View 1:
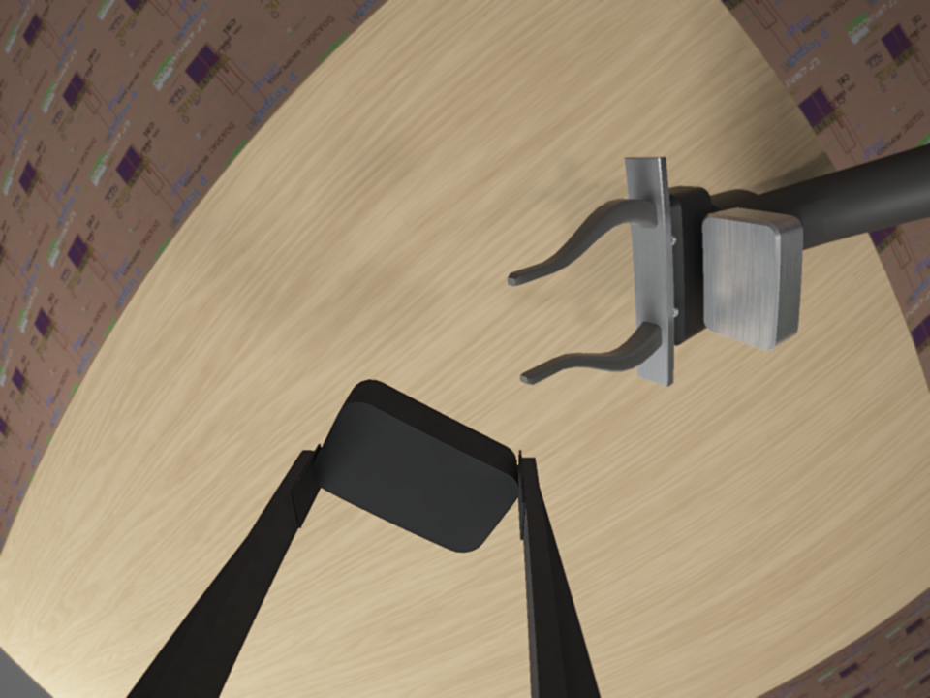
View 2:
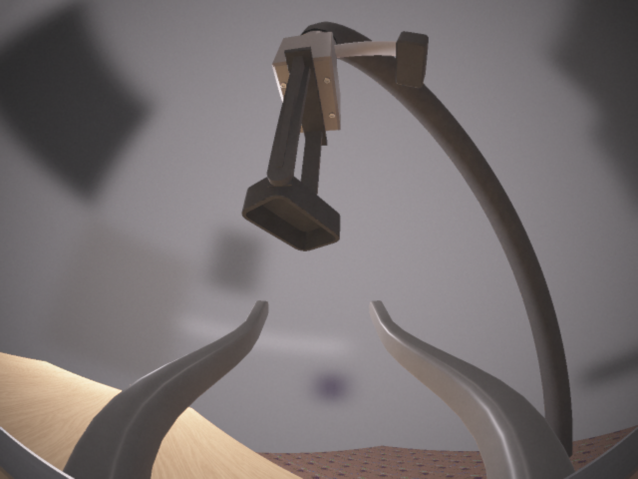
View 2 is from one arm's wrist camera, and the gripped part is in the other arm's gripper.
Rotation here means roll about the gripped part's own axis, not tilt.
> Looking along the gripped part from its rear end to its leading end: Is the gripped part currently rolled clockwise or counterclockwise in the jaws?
Clockwise
